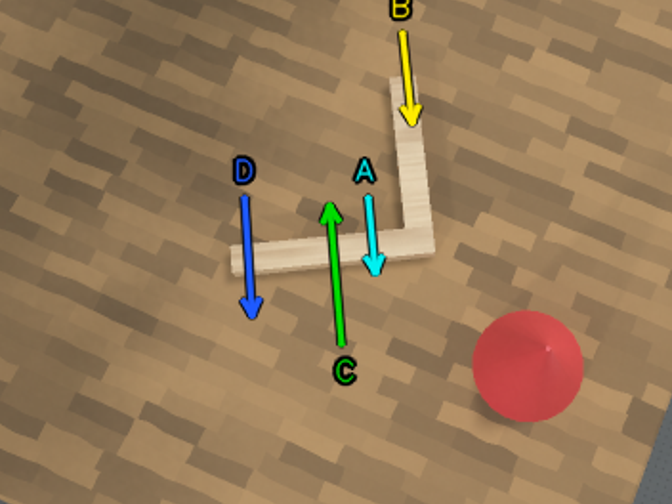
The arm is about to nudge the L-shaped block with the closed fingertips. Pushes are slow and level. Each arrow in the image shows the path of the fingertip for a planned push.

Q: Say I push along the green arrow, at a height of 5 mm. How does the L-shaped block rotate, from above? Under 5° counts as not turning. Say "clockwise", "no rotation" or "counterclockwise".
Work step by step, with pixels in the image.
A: The push goes from (341, 344) to (329, 205).
In the image, it goes mostly up.
The center of mass is at (368, 207).
The push's line passes left of the center of mass.
Pushing up, left of the center of mass, turns it clockwise.
Answer: clockwise
